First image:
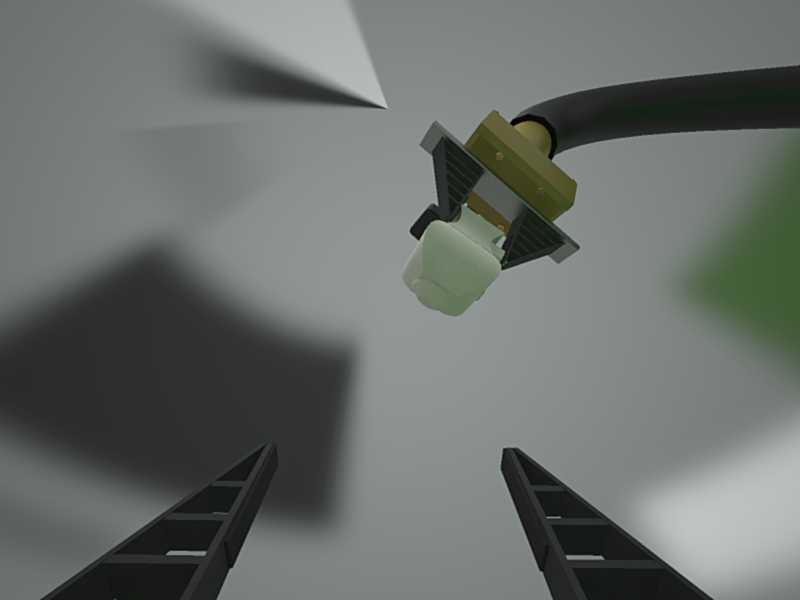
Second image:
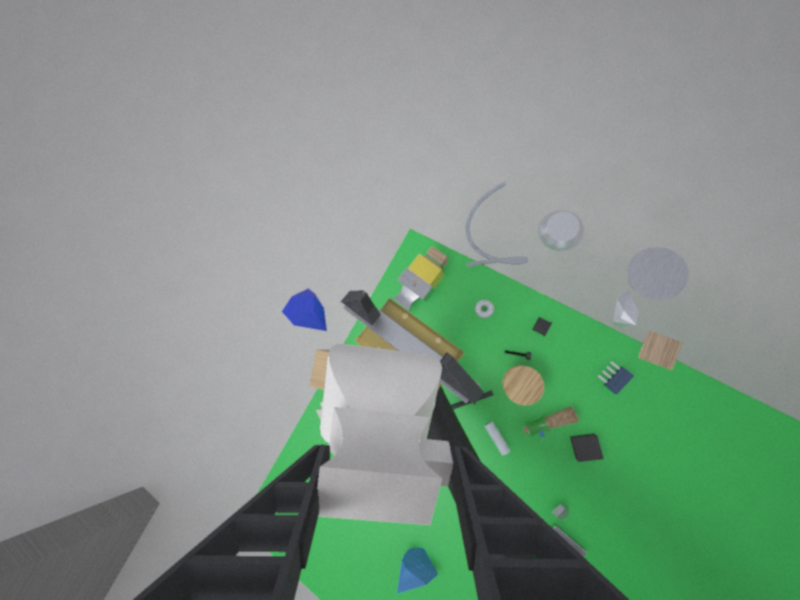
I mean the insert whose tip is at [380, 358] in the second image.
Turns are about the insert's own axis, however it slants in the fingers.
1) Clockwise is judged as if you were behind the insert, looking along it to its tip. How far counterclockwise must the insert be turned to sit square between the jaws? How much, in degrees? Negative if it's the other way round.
8
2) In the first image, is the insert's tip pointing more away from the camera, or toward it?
toward
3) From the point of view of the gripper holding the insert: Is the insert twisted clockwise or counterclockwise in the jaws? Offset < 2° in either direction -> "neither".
clockwise
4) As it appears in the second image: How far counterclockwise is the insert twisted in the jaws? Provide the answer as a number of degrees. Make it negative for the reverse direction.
-8
